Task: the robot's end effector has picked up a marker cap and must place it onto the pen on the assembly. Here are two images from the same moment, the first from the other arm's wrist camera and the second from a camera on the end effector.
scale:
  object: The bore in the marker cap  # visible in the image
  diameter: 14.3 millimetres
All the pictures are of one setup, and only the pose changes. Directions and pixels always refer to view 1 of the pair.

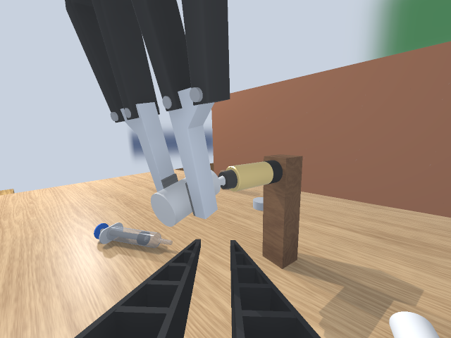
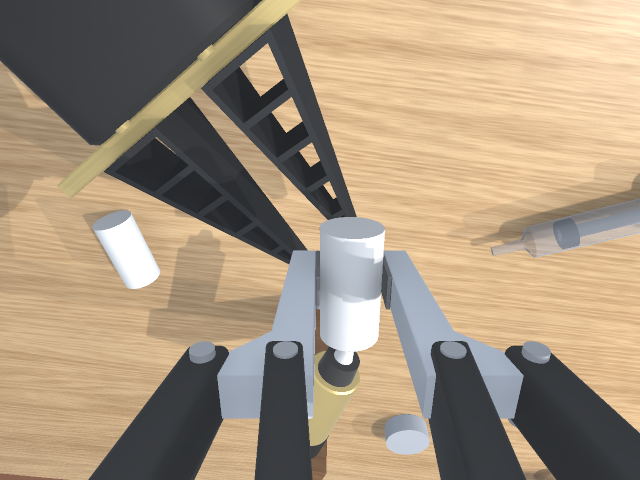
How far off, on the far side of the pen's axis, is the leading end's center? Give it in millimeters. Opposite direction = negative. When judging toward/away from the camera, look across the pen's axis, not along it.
-2.8
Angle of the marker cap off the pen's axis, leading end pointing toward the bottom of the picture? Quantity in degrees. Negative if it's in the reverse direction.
-16
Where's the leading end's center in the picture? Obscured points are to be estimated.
(209, 181)
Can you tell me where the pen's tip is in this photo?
(216, 181)
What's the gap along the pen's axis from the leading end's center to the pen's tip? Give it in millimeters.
7.0 mm

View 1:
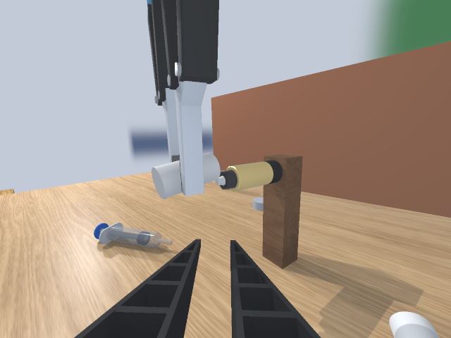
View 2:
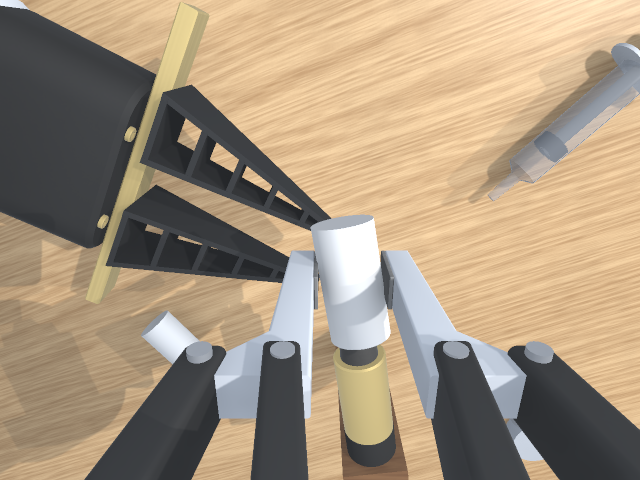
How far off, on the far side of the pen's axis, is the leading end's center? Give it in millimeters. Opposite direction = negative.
-1.1
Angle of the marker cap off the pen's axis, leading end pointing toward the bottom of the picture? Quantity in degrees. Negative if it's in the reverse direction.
-9
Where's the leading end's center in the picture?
(212, 166)
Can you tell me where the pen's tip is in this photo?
(216, 181)
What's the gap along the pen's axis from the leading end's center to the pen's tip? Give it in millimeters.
2.1 mm

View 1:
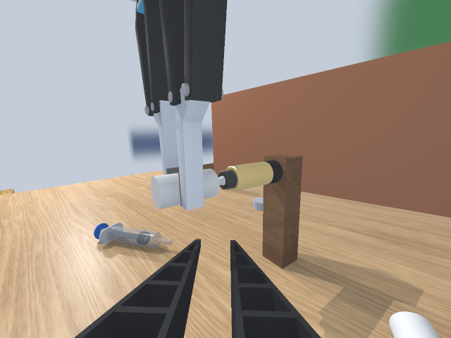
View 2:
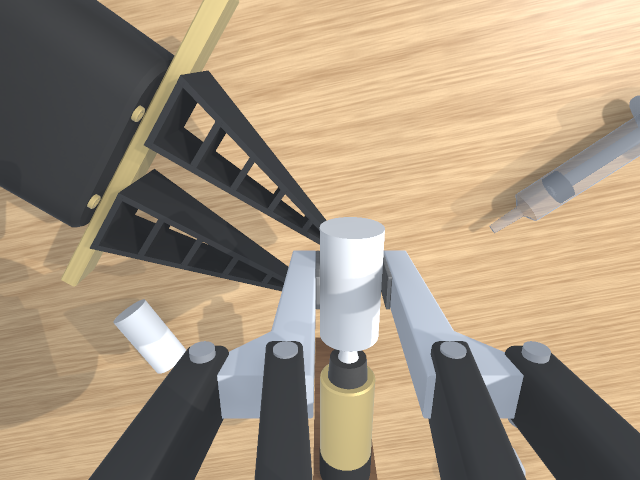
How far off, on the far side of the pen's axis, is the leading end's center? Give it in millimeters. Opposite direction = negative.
0.0
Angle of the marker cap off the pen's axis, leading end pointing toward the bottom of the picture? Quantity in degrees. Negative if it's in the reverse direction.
0
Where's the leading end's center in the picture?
(211, 182)
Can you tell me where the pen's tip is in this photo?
(216, 181)
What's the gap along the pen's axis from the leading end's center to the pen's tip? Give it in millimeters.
3.6 mm

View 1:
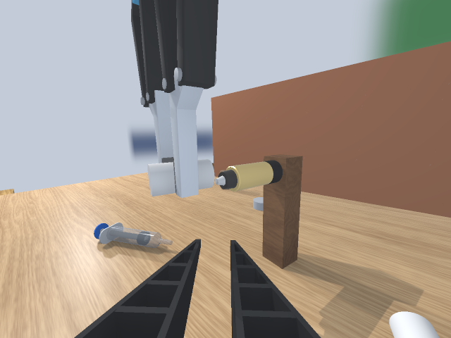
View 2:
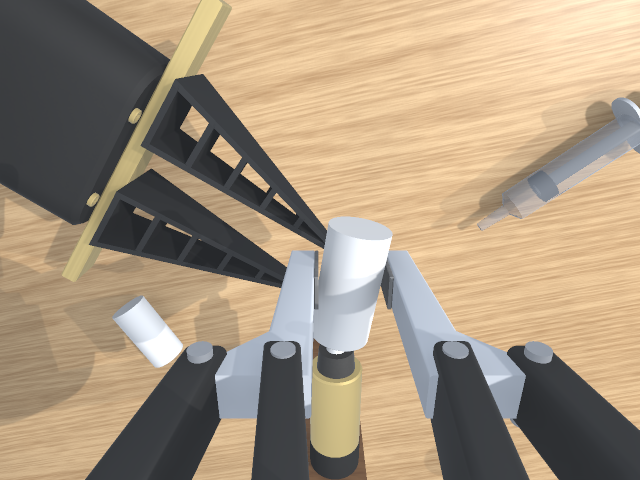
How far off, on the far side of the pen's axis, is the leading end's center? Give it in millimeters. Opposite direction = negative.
-1.0
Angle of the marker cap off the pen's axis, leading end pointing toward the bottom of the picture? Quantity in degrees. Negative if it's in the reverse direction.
2
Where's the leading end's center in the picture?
(209, 173)
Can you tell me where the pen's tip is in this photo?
(216, 181)
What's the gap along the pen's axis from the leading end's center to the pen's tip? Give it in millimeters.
4.9 mm

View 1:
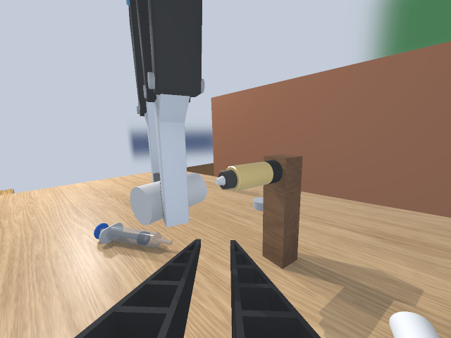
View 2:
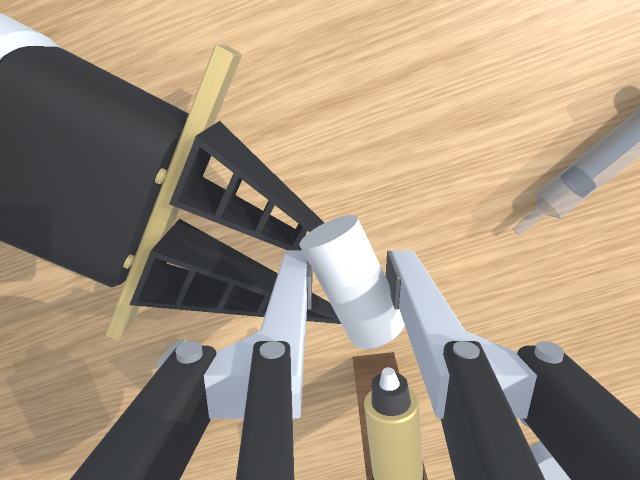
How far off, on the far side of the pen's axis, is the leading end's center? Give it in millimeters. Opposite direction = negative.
-1.7
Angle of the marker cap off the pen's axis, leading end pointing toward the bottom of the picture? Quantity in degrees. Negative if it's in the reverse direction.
-6
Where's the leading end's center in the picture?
(196, 187)
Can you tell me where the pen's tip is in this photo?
(216, 181)
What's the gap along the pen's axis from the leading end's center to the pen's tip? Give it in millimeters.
15.7 mm

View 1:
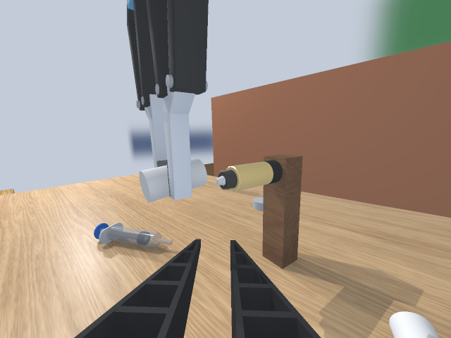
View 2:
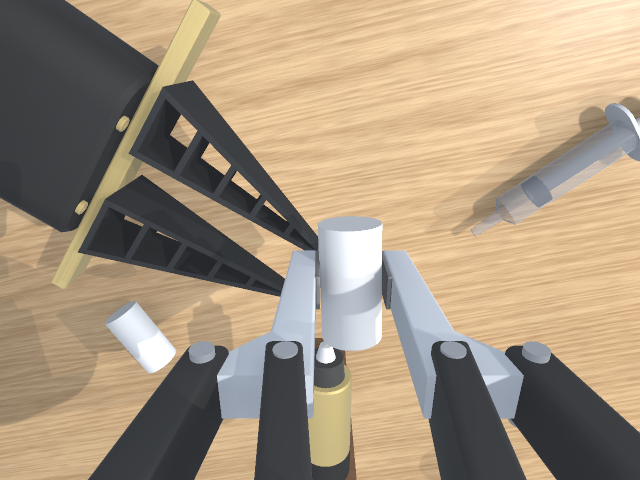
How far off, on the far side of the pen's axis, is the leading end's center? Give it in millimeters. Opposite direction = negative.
6.1
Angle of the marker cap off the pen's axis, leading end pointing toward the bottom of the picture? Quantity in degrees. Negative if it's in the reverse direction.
-6
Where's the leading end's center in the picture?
(199, 172)
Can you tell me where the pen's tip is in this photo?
(216, 181)
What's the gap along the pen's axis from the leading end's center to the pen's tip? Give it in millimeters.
7.7 mm
